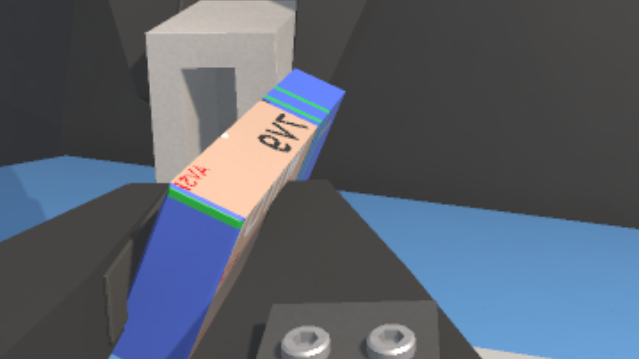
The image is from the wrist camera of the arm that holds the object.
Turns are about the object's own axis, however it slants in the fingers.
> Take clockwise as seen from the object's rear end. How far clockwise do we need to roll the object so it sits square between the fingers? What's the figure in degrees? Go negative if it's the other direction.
-24
